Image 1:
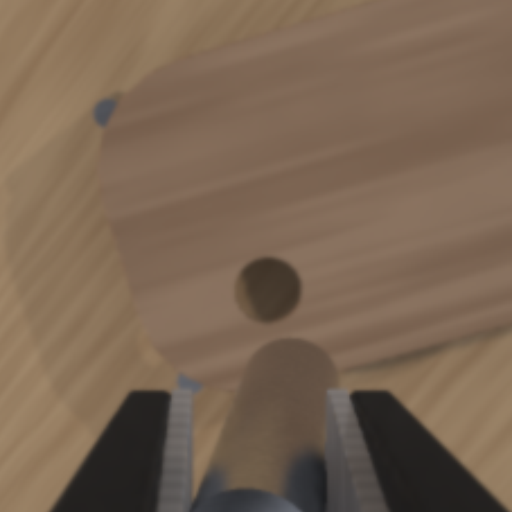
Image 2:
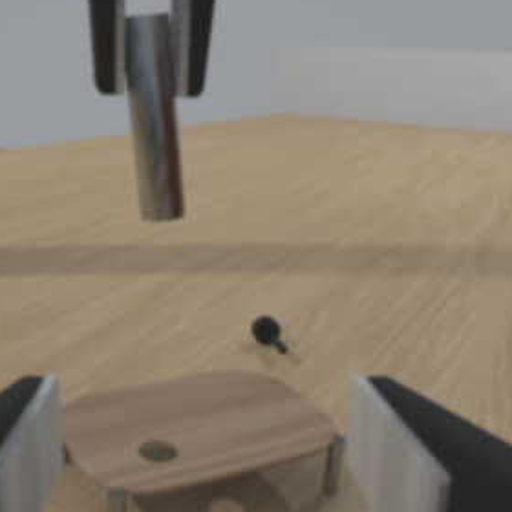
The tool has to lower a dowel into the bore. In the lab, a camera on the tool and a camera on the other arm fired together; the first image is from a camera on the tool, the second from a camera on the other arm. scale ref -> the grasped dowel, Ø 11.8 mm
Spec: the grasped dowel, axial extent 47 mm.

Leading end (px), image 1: (291, 384)
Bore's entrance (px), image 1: (268, 290)
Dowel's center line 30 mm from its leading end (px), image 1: (268, 476)
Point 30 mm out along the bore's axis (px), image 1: (275, 333)
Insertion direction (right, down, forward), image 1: [0.00, -0.26, 0.97]
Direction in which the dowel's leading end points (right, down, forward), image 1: [0.13, -0.26, 0.96]
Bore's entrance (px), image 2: (158, 450)
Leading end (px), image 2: (163, 215)
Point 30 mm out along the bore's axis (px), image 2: (161, 359)
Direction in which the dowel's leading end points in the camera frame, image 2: [0.09, 0.90, 0.42]
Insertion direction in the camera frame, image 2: [-0.04, 0.92, 0.40]
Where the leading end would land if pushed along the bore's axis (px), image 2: (156, 443)
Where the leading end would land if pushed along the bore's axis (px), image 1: (268, 267)
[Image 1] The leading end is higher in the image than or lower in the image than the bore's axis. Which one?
Higher
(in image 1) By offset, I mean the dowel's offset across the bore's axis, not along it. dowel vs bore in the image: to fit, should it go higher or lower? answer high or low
low
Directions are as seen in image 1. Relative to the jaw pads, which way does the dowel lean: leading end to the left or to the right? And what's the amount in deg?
Right, 8°
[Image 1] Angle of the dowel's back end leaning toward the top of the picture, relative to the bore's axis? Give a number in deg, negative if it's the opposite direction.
0
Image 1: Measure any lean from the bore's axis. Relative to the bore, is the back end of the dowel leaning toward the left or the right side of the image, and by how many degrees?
Toward the left side, 8 degrees
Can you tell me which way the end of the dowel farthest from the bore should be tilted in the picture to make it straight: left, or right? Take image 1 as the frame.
Right
